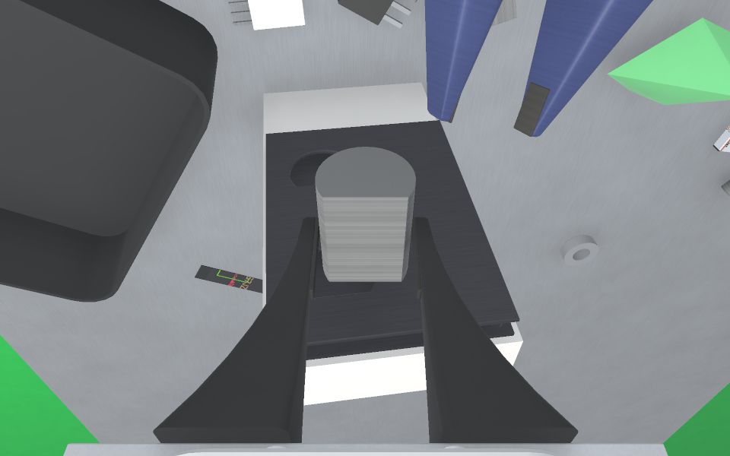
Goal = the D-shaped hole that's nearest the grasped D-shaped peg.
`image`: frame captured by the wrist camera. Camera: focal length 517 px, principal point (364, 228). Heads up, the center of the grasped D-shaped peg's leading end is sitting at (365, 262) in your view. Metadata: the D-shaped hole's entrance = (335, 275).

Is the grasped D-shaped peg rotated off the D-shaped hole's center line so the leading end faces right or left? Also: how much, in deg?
0°
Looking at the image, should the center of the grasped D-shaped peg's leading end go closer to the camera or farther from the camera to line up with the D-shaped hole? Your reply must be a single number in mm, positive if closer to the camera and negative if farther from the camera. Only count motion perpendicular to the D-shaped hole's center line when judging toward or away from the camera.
-8.4
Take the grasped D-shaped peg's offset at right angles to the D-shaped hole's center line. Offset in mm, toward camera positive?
8.4 mm
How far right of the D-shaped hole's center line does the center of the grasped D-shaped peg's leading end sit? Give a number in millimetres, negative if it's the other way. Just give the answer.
11.1
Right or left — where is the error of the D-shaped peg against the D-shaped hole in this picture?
Right
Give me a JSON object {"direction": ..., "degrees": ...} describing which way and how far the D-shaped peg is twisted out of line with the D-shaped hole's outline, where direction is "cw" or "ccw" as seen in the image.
{"direction": "cw", "degrees": 8}
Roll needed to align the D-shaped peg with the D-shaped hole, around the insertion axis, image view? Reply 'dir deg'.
ccw 8
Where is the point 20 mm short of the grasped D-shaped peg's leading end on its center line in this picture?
(365, 221)
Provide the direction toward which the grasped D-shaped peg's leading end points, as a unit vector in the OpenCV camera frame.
[0.00, 0.69, 0.72]
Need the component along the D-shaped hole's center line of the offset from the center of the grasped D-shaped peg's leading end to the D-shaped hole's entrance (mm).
17.3
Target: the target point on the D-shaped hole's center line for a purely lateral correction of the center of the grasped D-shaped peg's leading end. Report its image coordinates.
(333, 245)
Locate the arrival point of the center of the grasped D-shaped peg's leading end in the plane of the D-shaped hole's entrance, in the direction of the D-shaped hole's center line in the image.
(365, 292)
